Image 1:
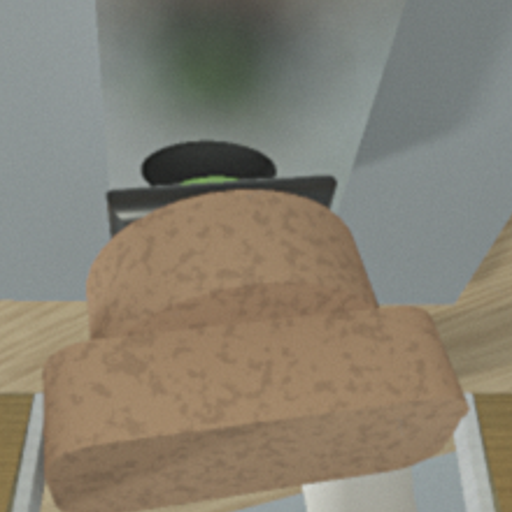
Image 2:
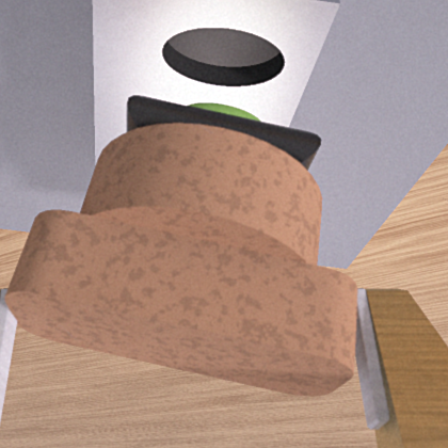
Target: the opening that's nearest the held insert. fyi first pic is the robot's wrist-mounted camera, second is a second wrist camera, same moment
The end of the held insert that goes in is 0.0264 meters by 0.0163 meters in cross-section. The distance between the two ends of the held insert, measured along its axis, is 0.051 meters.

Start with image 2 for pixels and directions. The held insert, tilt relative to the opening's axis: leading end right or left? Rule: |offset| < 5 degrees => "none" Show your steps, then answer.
Leading end at (222, 121)
50 mm back along its center line: (175, 343)
If it were straight, that would be at (213, 346)
The difference has a component of 37.6 px left
At about 5.87 px/mm, that's 37.6 / 5.87 = 6.4 mm
Its back end leans asin(6.4 / 50) = 7° that way, so its leading end points right
Answer: right

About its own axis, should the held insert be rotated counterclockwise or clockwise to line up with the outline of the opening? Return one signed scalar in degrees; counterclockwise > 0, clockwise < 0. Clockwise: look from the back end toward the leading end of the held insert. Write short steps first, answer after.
Across its leading end, its midline runs from (180, 112) to (263, 130)
Matched to the opening, that would run from (180, 111) to (263, 130)
So it's rolled about 1° counterclockwise
Answer: -1

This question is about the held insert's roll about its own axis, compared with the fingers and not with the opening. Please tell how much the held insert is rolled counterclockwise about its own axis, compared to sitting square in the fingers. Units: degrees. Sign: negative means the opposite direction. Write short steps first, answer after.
Across its leading end, its midline runs from (180, 112) to (263, 130)
Square in the fingers, that would run from (180, 114) to (264, 127)
So it's rolled about 6° clockwise
Answer: -6

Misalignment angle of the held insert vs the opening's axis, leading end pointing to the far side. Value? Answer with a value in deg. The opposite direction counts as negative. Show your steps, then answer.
If it were straight, the held insert would be seen about 49° from end-on
It's seen about 51° from end-on
Its back end leans 51 - 49 = 2° to the far side, so its leading end points to the near side
Answer: -2

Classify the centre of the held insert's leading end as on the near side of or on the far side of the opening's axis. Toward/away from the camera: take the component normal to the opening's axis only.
far side
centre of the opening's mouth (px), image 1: (209, 172)
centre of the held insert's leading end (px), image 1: (207, 200)
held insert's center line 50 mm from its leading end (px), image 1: (262, 454)
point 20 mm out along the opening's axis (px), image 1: (213, 251)
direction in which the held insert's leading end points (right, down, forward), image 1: [-0.19, -0.79, 0.58]
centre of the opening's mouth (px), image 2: (223, 58)
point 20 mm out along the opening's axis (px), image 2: (220, 128)
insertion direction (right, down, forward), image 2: [0.07, -0.84, 0.54]
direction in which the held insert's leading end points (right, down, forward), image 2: [0.19, -0.84, 0.51]
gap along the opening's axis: 12.9 mm
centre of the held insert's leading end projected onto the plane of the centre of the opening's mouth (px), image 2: (223, 78)
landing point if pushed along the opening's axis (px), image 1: (205, 151)
